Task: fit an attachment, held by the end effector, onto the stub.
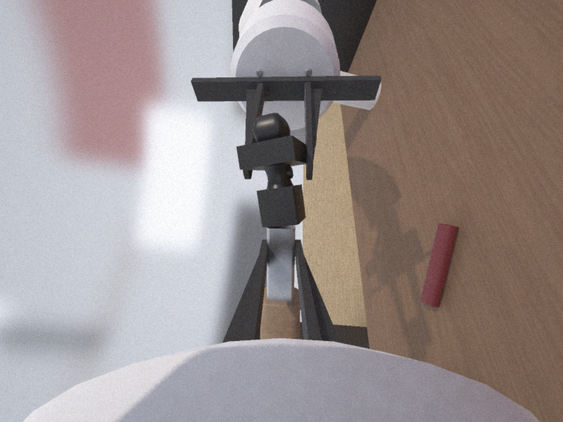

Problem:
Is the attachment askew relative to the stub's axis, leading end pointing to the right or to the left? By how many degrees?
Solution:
8 degrees right

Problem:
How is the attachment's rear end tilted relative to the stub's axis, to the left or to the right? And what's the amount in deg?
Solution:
8 degrees left

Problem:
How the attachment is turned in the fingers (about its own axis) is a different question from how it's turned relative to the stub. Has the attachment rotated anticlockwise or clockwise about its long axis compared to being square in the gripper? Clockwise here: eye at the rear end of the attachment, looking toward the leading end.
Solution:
Clockwise

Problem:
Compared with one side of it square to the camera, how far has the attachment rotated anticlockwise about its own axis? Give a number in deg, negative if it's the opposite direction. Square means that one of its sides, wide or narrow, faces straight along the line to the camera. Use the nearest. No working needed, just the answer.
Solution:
-17

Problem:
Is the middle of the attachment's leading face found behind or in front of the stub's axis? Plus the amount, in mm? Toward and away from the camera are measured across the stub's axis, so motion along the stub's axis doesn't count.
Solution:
Hard to tell from this view: probably between 5.0 mm in front and 6.0 mm behind. I'd look again from closer, or from another side.

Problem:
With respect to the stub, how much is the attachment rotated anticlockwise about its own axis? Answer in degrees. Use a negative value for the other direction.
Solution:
-14

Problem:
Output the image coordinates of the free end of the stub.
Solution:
[281, 225]

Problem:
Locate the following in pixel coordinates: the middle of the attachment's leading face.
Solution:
[284, 222]

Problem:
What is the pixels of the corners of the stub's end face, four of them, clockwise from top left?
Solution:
[269, 223], [295, 223], [295, 229], [266, 228]

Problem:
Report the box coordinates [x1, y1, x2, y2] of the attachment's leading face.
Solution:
[261, 217, 306, 227]

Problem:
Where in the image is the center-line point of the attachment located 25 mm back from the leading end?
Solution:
[278, 174]

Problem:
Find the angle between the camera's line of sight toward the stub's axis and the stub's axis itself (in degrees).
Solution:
79

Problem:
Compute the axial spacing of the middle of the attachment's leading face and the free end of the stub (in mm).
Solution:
1.7

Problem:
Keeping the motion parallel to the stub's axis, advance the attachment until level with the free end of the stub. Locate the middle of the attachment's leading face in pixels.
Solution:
[284, 225]
